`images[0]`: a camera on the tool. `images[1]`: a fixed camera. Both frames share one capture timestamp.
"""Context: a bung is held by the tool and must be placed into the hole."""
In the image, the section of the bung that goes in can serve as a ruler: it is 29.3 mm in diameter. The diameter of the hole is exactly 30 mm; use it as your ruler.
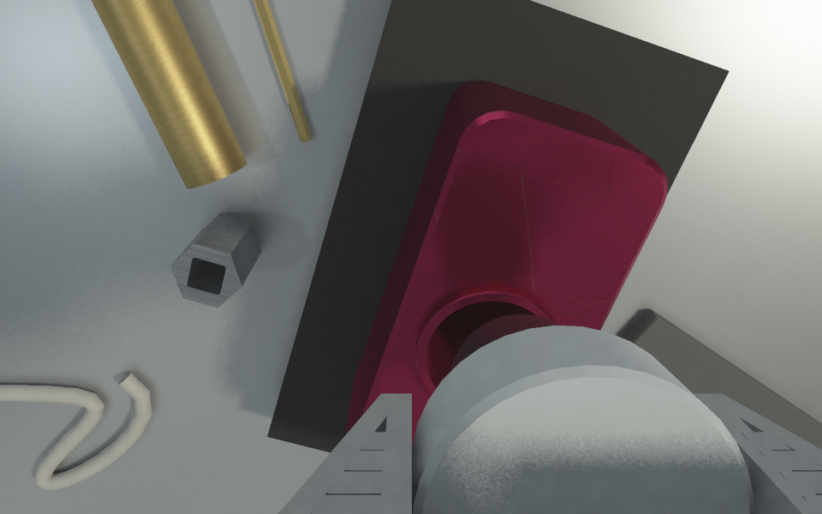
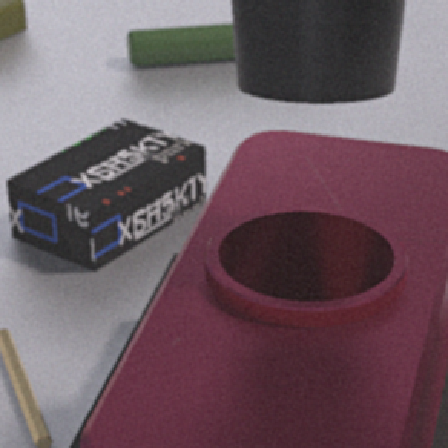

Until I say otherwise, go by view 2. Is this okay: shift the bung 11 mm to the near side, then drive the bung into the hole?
No. Swing the bung's tail end 12 deg to the near side, pivoting on its tip. Then make that move, and slide it straight in.
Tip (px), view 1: (518, 380)
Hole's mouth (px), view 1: (489, 358)
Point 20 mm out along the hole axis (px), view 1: (501, 411)
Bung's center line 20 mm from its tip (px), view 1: (540, 430)
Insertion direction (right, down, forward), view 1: [0.00, -0.40, 0.92]
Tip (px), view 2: (316, 86)
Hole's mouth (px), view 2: (306, 254)
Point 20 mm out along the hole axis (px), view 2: (311, 145)
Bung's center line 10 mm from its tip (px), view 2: (317, 23)
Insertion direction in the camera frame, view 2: [-0.02, 0.79, 0.62]
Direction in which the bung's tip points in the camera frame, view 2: [-0.01, 0.89, 0.45]
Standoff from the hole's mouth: 25 mm
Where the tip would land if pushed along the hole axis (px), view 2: (310, 221)
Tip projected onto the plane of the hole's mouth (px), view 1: (501, 315)
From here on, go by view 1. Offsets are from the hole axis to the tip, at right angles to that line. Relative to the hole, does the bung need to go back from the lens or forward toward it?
Back from the lens, 10 mm.
